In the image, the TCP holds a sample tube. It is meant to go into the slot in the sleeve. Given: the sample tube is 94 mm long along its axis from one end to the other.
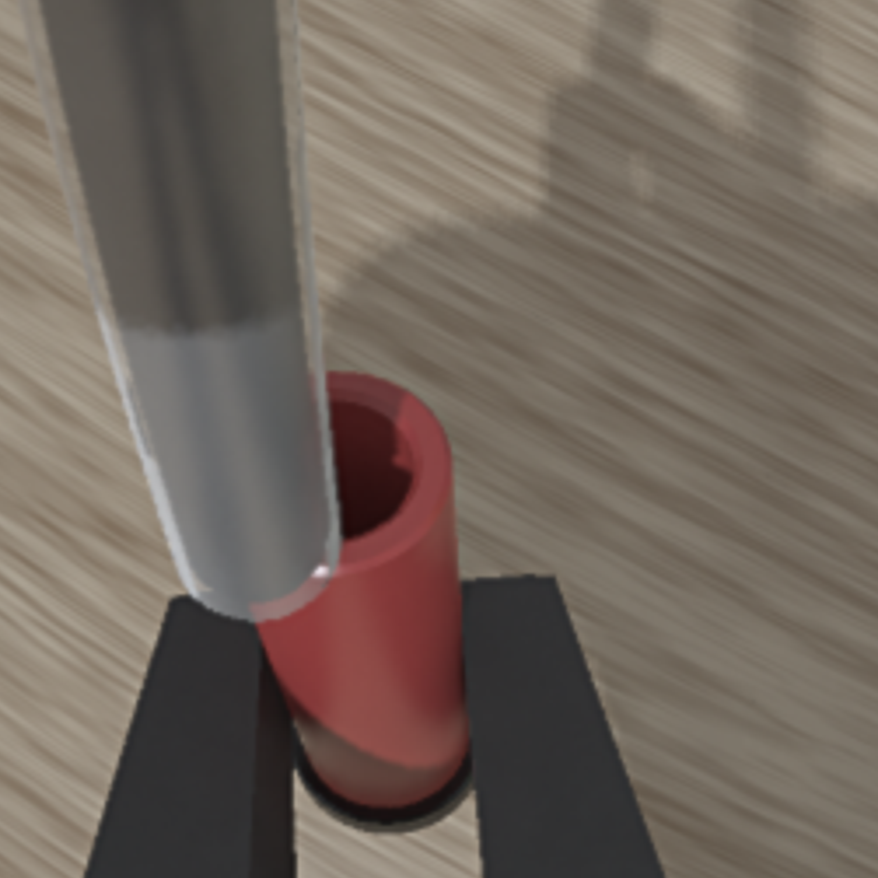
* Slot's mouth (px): (329, 464)
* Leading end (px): (258, 553)
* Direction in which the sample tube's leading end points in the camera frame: [-0.07, 0.69, 0.72]
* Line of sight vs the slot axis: 34 deg
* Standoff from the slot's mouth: 2.7 mm
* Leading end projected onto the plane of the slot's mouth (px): (266, 576)

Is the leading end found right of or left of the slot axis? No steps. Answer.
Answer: Left

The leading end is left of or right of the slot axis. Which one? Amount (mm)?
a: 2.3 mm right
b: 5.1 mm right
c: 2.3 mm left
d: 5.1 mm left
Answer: d

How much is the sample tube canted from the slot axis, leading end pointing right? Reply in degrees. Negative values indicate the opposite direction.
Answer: -3

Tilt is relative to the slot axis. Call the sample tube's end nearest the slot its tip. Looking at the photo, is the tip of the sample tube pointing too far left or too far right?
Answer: It's pointing too far left.

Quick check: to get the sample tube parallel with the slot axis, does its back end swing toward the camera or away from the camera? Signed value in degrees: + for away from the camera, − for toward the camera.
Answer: 1

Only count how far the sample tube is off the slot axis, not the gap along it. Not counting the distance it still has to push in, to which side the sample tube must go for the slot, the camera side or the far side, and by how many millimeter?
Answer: To the far side, 6.3 mm.

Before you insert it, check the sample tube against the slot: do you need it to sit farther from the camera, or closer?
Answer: Farther
